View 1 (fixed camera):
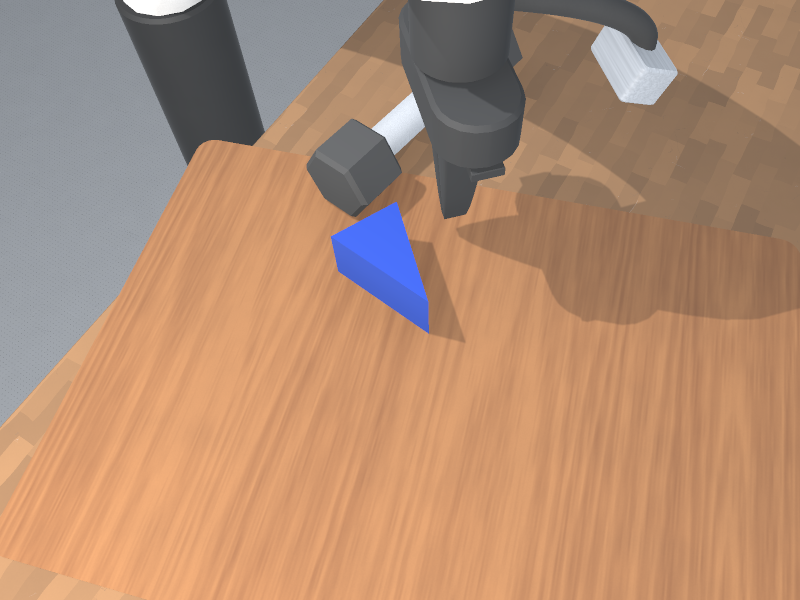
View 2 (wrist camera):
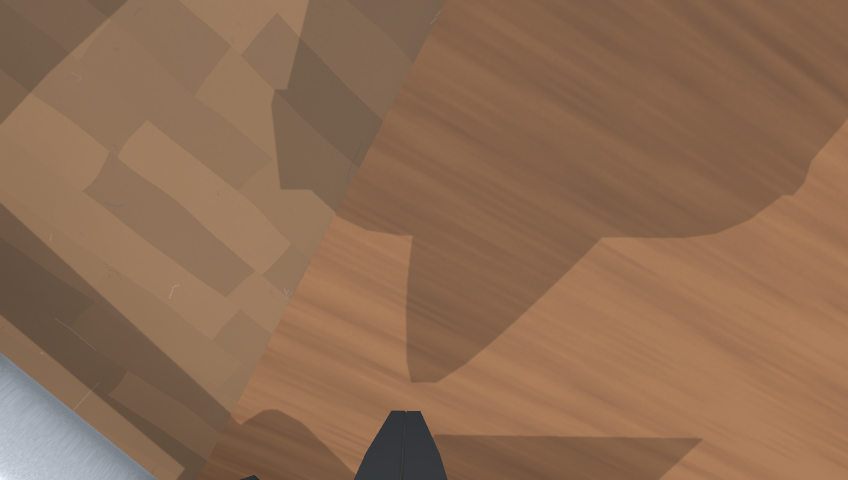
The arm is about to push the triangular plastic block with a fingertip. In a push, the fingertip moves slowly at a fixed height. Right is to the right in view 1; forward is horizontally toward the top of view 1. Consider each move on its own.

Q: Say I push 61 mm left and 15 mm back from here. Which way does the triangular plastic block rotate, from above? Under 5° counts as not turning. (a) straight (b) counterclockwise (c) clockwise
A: b

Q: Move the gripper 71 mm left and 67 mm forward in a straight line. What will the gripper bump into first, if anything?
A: The dumbbell

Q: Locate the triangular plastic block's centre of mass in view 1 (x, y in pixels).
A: (386, 263)

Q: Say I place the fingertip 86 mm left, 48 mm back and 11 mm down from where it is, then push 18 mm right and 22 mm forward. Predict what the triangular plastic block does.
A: It slides, and turns clockwise by about 30° (seen from above).

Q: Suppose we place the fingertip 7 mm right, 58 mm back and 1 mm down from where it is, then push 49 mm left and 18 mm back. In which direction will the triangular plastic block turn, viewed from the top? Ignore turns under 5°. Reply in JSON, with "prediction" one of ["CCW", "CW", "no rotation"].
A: {"prediction": "CW"}

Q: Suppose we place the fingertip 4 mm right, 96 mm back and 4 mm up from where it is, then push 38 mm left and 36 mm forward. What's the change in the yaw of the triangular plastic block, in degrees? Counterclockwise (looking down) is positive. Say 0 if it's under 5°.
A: -32

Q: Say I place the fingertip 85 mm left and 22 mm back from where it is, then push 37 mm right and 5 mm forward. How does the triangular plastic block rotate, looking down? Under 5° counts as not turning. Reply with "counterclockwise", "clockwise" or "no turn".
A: clockwise

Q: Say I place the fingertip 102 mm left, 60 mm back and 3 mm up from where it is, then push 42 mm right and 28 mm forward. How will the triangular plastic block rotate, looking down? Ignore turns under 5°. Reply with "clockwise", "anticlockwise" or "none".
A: clockwise

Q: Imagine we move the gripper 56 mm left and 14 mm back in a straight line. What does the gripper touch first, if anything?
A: The triangular plastic block
